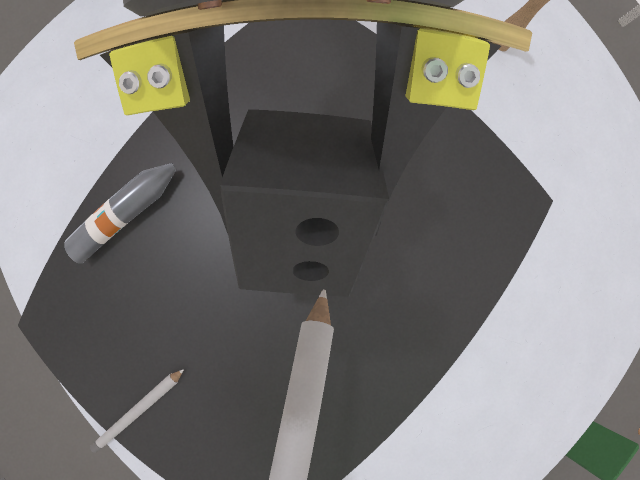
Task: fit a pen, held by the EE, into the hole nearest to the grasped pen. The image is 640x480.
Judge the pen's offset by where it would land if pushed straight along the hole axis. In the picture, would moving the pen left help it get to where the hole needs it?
Yes

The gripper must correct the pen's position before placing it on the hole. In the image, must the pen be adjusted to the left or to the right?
To the left

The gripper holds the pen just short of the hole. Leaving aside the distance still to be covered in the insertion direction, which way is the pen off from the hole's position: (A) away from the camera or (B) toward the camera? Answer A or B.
A

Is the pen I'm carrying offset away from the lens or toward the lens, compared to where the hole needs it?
It's offset away from the lens.

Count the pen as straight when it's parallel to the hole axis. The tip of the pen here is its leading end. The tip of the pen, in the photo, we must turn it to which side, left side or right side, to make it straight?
left

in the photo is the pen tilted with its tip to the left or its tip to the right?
right

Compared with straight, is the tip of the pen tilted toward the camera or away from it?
The tip is tilted 3° toward the camera.
